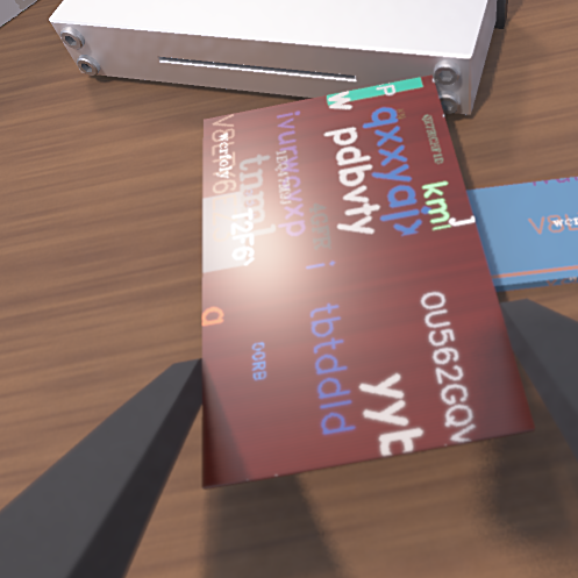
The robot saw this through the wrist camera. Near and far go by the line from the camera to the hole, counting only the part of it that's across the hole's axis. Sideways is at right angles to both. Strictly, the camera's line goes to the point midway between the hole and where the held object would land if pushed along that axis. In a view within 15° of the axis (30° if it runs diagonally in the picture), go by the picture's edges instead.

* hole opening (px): x=253, y=68
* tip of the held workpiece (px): x=317, y=98
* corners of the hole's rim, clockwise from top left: x=161, y=57, x=350, y=75, x=351, y=80, x=163, y=61
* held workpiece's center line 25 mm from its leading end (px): x=328, y=177
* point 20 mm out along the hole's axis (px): x=224, y=124
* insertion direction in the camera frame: [0.27, -0.83, 0.49]
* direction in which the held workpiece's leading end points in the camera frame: [-0.14, -0.82, 0.55]
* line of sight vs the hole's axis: 48°
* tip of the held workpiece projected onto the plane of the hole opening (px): x=333, y=62
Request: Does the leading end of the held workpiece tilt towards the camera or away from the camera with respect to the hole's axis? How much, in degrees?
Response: 13° away
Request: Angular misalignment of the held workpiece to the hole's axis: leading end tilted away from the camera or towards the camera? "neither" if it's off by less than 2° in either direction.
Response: away
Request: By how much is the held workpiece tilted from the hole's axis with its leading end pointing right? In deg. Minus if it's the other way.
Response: -20
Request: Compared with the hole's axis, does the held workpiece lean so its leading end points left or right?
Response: left
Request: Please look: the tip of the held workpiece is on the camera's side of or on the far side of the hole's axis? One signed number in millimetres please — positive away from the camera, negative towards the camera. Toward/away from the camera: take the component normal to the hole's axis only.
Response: -15.4
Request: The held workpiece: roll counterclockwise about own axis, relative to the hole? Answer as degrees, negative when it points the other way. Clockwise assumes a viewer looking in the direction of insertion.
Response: 1
